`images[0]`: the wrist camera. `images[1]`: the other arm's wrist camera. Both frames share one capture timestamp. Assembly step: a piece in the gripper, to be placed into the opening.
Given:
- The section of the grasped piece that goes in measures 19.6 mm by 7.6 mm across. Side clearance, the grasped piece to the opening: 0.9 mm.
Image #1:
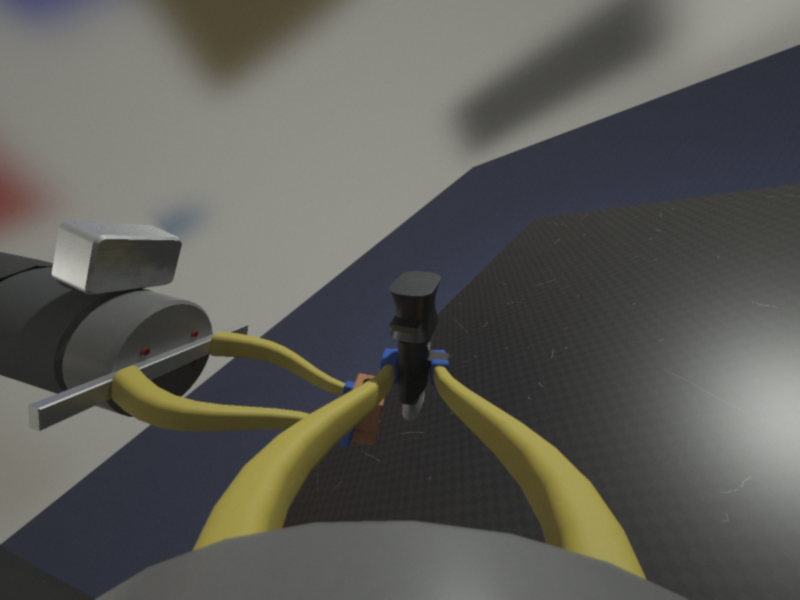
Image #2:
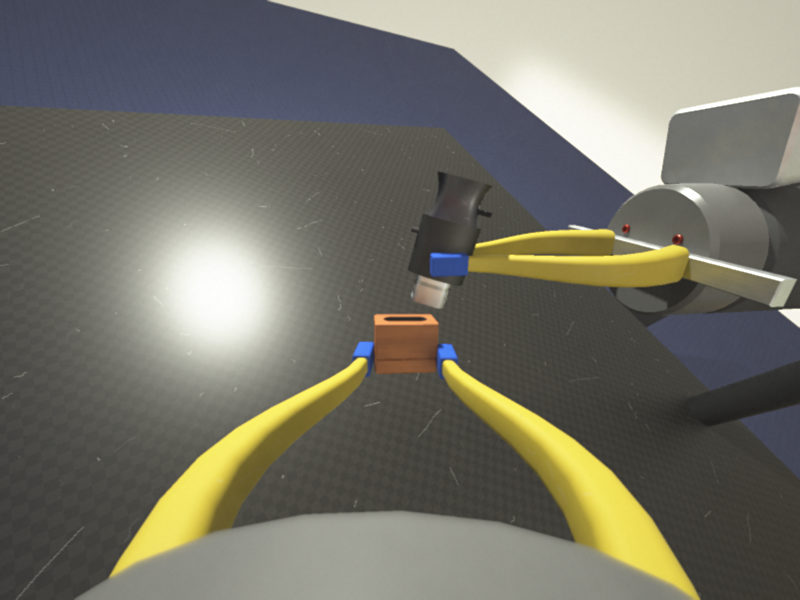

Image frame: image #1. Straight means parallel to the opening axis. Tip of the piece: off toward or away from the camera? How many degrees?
Away, 13°
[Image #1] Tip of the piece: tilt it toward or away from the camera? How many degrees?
Toward, 13°
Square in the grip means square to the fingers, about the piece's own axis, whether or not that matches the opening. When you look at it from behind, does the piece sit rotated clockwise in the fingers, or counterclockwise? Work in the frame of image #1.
clockwise
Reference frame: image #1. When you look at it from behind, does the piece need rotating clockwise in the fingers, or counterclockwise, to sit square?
counterclockwise
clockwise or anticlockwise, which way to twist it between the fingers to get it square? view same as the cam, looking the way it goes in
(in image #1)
anticlockwise
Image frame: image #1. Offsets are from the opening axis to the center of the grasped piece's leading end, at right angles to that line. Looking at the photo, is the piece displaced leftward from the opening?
No
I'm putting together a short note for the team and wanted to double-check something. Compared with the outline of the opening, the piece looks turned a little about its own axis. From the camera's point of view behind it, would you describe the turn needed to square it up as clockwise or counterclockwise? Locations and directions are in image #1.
Counterclockwise
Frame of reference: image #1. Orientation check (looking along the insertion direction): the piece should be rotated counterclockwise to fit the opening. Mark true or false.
True
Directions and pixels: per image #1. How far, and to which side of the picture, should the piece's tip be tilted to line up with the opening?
10° to the left
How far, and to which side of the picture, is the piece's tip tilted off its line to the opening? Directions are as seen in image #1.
10° to the right
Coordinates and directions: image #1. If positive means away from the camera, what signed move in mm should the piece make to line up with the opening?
+15 mm
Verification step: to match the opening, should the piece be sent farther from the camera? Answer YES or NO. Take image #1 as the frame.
YES
